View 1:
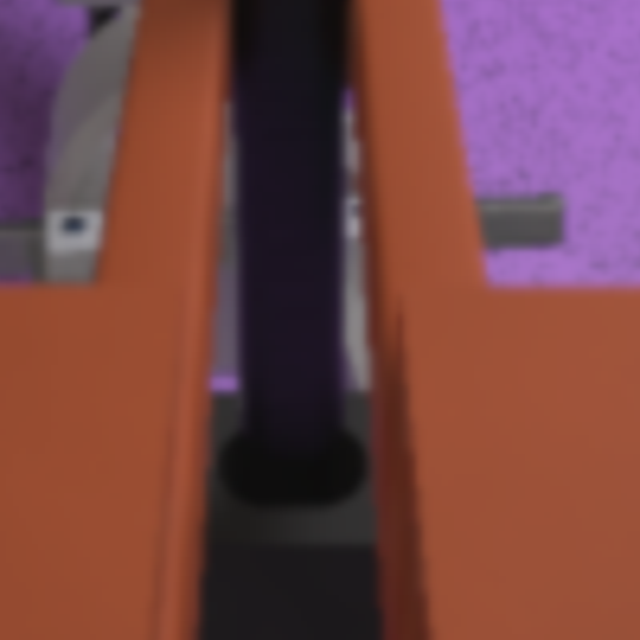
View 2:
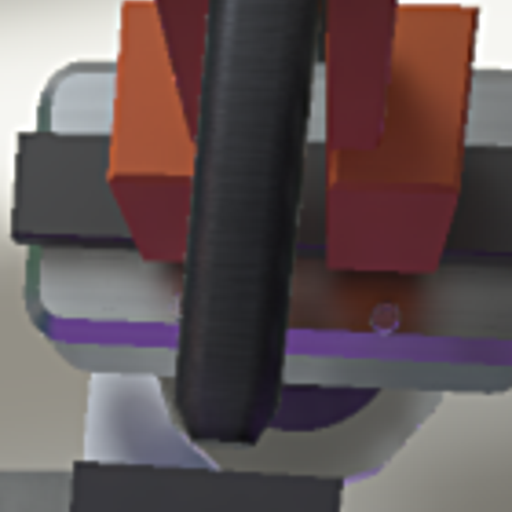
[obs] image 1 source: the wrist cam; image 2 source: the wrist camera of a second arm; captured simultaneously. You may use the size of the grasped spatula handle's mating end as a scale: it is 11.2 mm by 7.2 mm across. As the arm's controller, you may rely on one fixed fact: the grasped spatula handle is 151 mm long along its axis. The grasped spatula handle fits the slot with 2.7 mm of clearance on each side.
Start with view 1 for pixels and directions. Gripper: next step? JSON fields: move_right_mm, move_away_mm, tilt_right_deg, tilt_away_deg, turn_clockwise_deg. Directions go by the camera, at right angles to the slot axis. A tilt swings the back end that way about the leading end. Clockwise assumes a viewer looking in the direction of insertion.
{"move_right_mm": 0.1, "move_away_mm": 2.1, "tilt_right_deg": 0, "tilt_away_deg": 0, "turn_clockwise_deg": 0}
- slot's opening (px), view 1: [292, 463]
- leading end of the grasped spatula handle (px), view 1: [292, 448]
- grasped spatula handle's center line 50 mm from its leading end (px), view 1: [290, 46]
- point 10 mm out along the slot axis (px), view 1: [292, 392]
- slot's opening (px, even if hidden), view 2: [215, 483]
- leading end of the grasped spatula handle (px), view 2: [221, 444]
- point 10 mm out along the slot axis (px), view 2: [225, 382]
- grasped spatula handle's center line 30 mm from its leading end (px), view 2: [251, 137]
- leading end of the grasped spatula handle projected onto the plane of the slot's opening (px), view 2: [218, 486]
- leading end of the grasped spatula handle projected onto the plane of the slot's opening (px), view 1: [292, 478]
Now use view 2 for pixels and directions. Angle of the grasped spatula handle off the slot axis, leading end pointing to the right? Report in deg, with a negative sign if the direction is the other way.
0
